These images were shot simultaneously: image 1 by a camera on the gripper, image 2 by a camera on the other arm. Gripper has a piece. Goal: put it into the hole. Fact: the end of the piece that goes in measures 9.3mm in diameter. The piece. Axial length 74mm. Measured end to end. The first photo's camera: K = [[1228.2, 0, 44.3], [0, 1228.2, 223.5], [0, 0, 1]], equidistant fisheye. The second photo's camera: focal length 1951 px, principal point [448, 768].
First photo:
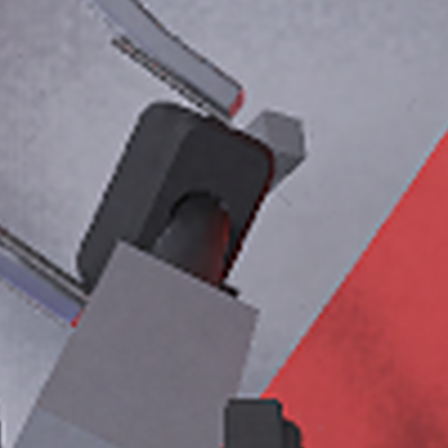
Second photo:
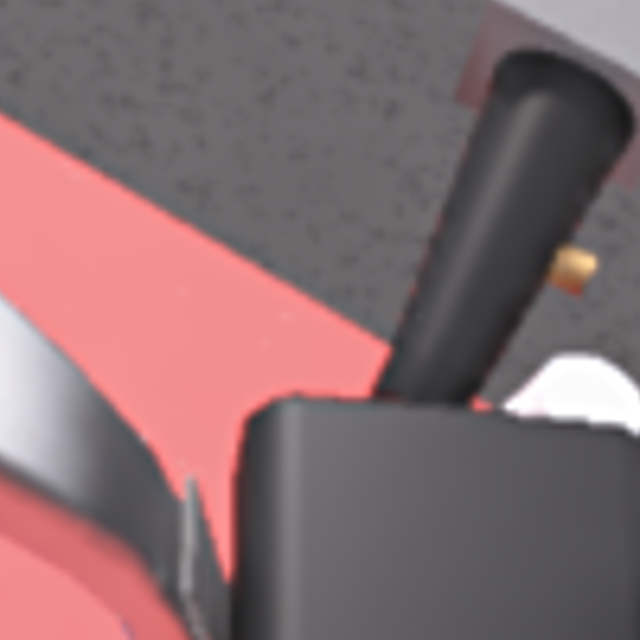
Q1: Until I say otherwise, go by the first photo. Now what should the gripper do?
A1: Swing the piece's back end 21.7° right and 15.3° toward the top of the picture, pivoting on its tip. Then guide it straight in.
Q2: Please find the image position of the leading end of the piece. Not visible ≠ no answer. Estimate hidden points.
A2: [202, 223]
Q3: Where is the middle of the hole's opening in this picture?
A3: [198, 219]
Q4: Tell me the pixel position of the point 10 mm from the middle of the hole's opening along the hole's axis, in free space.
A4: [213, 231]
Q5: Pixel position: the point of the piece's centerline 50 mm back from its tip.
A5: [134, 394]
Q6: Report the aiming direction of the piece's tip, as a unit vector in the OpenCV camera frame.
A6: [0.28, -0.42, 0.86]
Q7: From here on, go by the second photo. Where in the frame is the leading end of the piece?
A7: [411, 418]
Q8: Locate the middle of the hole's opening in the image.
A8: [411, 448]
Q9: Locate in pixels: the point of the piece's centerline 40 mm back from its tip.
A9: [587, 54]
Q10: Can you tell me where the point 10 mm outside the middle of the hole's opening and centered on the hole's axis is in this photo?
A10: [409, 353]
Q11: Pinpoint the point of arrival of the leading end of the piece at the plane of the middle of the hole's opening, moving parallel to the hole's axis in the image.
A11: [412, 448]
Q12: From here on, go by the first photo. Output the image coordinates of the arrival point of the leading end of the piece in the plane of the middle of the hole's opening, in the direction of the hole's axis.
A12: [198, 220]
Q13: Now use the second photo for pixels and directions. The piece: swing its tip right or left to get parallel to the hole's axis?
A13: Right
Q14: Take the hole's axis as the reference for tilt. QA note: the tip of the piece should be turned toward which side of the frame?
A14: Right
